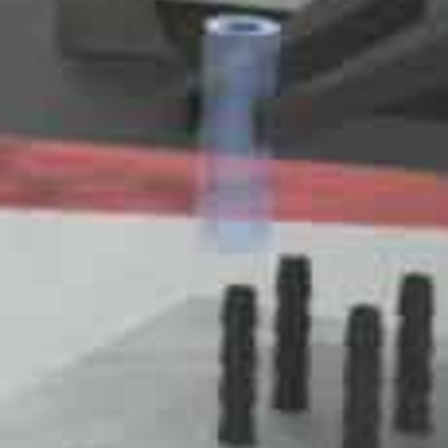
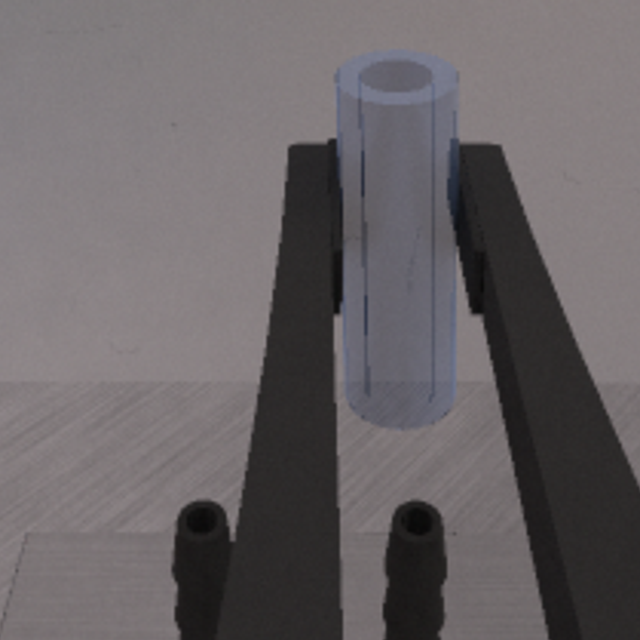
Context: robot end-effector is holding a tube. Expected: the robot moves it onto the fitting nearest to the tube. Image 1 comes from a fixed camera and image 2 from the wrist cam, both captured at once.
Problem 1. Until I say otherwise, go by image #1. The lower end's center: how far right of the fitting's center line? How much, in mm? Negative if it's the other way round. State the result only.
-1.5

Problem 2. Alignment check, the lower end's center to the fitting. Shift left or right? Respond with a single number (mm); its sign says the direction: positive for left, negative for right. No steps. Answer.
-1.5

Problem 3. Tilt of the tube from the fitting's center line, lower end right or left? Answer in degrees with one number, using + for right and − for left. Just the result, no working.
-1

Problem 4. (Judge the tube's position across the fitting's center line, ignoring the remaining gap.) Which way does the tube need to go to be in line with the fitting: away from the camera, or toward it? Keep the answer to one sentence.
It needs to go away from the camera.

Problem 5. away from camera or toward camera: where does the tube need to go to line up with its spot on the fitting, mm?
away from camera, 7.1 mm

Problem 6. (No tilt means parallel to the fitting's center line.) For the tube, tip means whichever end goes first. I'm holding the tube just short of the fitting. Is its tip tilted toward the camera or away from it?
Away from the camera.

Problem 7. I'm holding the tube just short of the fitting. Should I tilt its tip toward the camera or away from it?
Toward the camera.
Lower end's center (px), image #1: [232, 242]
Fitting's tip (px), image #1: [240, 288]
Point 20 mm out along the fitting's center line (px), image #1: [243, 167]
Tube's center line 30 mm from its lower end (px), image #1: [240, 59]
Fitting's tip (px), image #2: [417, 521]
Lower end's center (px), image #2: [399, 391]
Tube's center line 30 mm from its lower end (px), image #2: [397, 128]
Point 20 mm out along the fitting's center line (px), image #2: [424, 357]
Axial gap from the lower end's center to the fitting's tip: 9.5 mm
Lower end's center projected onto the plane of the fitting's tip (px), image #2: [397, 463]
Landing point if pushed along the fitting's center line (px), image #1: [230, 300]

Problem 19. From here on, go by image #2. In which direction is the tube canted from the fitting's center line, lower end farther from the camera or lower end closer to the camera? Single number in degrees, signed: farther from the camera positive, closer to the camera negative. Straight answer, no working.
-1

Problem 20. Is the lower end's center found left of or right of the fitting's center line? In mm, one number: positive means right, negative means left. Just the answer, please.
-2.3

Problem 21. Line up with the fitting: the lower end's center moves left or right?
Right
